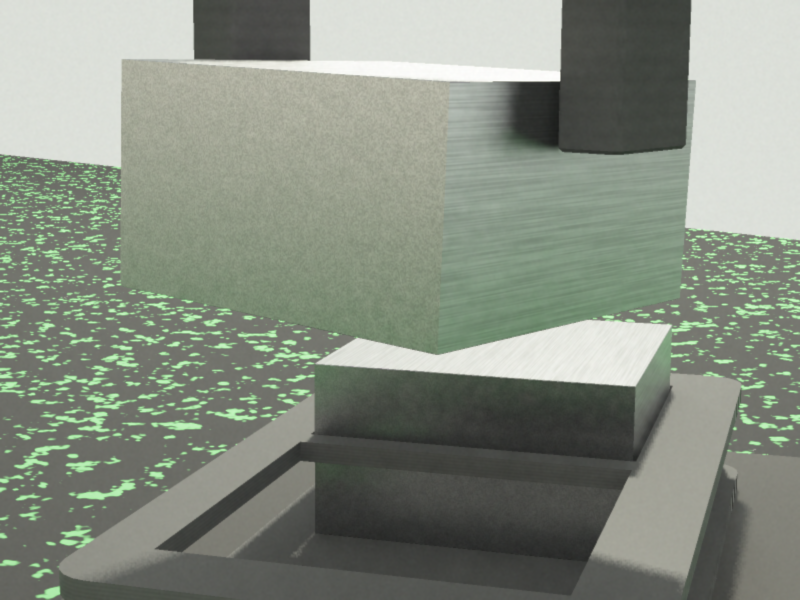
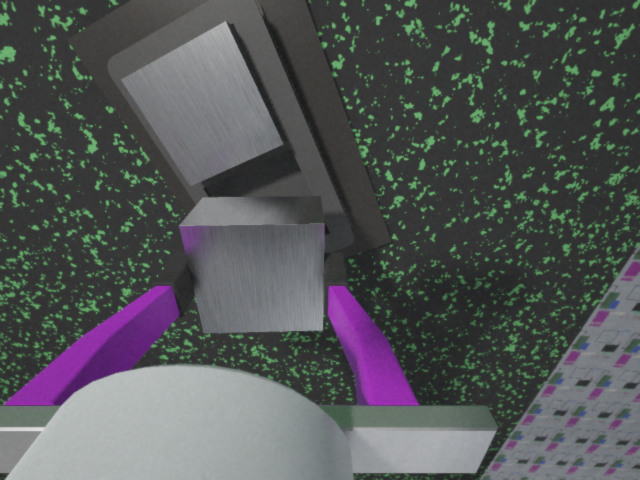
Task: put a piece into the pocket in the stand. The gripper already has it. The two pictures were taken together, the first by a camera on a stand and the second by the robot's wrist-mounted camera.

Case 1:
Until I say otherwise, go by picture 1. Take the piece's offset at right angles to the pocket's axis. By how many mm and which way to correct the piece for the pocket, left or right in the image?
1.5 mm right
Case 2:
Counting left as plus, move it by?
-1.5 mm
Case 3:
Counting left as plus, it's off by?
1.5 mm
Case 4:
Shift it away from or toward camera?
Away
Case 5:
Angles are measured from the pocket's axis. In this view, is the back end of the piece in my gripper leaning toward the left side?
No
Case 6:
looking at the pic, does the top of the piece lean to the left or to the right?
right
